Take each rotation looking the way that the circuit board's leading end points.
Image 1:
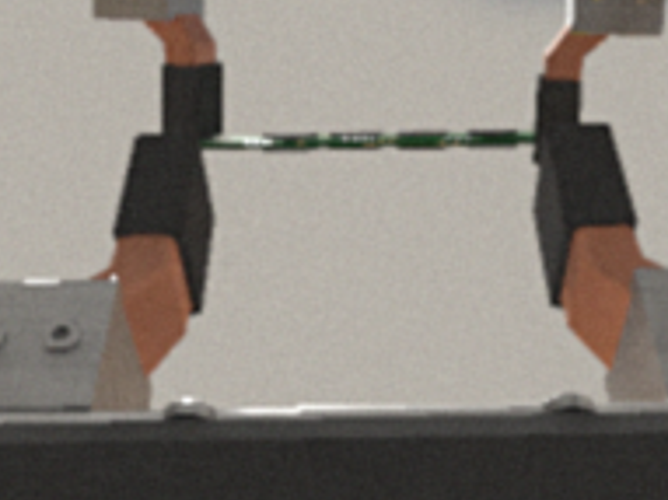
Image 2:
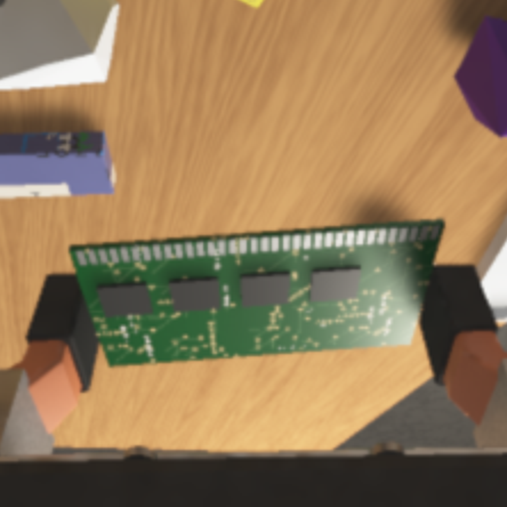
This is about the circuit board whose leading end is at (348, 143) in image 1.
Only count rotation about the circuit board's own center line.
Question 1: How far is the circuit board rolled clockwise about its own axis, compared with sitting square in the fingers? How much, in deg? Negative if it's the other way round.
4

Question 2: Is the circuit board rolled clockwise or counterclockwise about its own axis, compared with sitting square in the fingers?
clockwise
